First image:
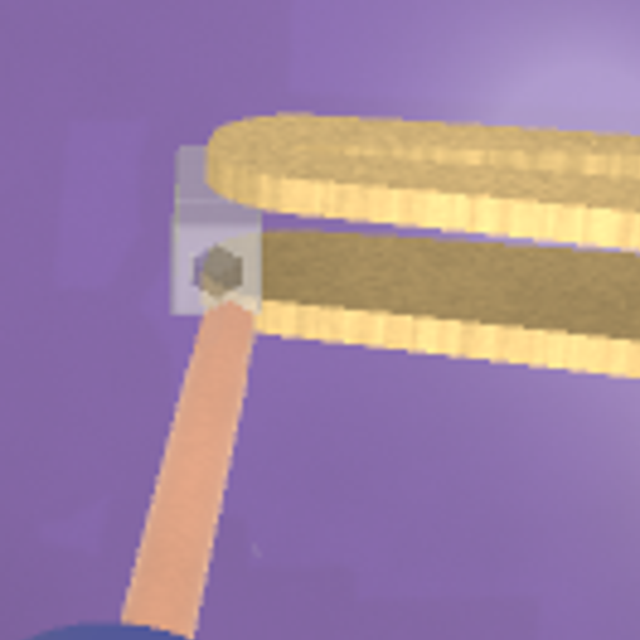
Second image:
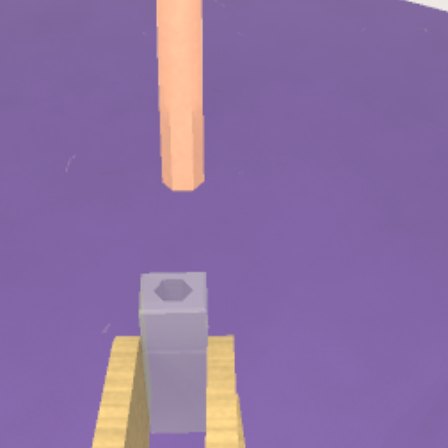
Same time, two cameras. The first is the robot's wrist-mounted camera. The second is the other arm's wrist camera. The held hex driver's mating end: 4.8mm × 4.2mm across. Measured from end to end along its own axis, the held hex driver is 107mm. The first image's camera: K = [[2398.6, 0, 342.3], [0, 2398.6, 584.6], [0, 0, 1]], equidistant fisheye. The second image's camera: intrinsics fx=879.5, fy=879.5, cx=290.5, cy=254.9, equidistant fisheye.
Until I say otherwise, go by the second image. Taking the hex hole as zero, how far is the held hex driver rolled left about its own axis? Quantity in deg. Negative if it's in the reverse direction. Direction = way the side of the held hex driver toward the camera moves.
0

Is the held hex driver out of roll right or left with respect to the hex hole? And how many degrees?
0°

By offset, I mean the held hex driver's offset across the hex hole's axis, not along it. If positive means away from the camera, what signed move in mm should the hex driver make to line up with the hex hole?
+1.2 mm

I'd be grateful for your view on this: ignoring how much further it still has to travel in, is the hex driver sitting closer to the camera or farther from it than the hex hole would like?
closer
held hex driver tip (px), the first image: x=229, y=325
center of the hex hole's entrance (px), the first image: x=216, y=272
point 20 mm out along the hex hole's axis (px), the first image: x=214, y=359
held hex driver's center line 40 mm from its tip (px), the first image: x=175, y=548
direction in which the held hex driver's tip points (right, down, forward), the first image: [0.05, -0.48, 0.88]
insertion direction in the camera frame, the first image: [-0.04, -0.48, 0.88]
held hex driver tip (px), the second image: x=183, y=183
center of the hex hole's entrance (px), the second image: x=173, y=290
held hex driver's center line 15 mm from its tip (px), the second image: x=180, y=62
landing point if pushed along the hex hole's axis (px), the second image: x=187, y=295
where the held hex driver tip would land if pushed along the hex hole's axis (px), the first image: x=230, y=252
